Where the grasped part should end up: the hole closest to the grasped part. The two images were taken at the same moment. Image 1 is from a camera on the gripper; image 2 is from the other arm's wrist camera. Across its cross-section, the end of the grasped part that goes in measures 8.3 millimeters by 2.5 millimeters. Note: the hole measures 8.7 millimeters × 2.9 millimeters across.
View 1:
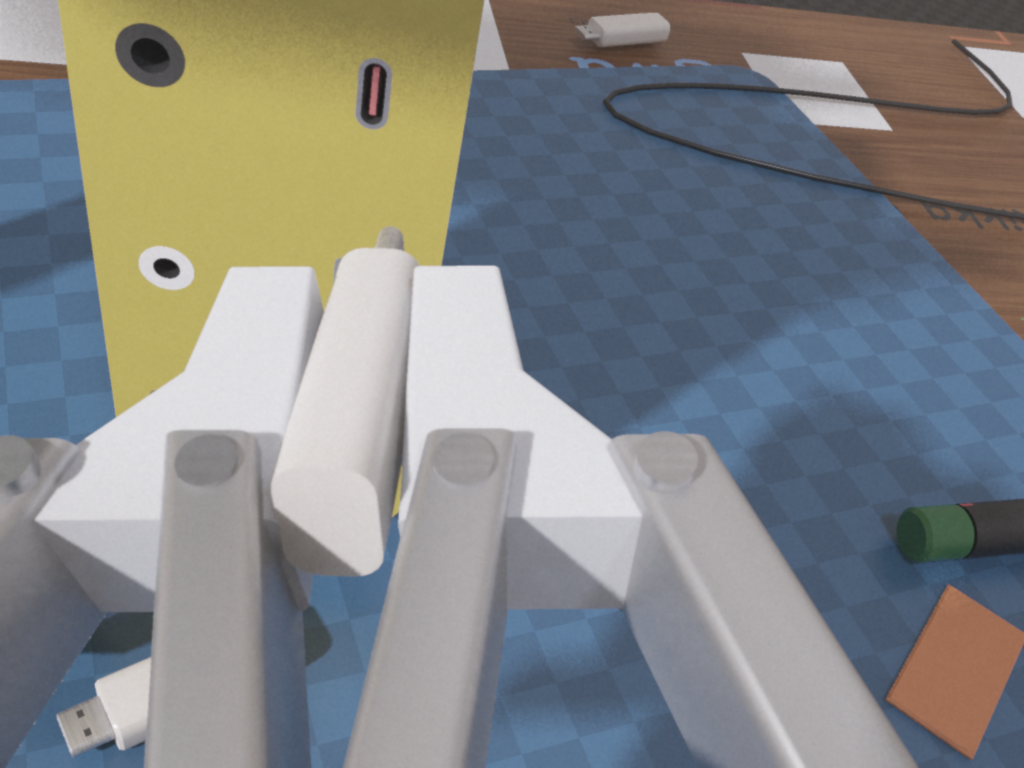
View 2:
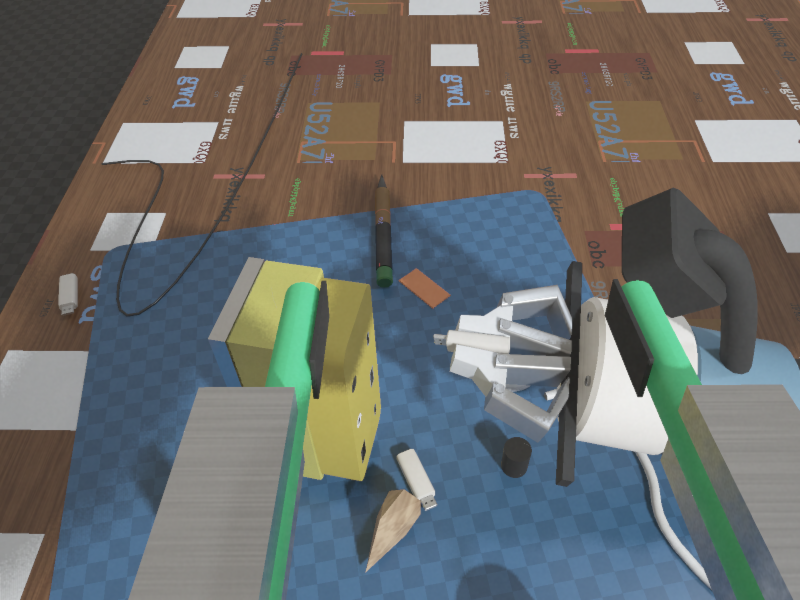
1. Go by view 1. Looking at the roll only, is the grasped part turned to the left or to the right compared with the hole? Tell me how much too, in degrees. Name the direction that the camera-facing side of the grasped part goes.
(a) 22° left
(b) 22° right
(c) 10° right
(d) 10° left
d
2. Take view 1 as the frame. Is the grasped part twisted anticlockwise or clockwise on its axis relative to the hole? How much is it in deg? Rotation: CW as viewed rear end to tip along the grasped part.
Anticlockwise, 10°
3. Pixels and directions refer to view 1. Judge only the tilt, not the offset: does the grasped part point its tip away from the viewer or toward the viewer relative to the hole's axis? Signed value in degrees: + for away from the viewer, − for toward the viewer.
5
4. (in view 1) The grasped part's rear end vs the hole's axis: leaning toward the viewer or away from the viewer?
Toward
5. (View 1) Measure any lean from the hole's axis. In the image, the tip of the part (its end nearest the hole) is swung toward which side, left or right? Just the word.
right
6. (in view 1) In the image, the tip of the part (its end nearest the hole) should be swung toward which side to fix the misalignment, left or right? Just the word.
left
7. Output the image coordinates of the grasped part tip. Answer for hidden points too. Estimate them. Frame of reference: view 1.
[393, 260]
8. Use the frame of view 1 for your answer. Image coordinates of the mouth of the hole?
[373, 94]
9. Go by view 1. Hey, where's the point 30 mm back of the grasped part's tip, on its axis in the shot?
[344, 459]
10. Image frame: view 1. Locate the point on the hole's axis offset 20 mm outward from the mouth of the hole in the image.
[351, 184]
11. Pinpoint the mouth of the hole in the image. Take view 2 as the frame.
[367, 339]
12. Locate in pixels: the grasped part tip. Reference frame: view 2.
[434, 339]
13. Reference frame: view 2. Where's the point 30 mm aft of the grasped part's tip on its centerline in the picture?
[494, 346]
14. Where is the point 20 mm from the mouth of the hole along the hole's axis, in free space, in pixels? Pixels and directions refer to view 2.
[406, 345]
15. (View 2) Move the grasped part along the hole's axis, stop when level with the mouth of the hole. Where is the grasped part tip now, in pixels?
[370, 329]
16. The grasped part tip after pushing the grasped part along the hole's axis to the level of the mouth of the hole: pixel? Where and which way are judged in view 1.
[422, 99]
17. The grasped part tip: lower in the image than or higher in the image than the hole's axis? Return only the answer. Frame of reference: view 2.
Higher
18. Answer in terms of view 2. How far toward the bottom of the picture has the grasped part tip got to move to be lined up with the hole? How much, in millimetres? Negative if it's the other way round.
5.2
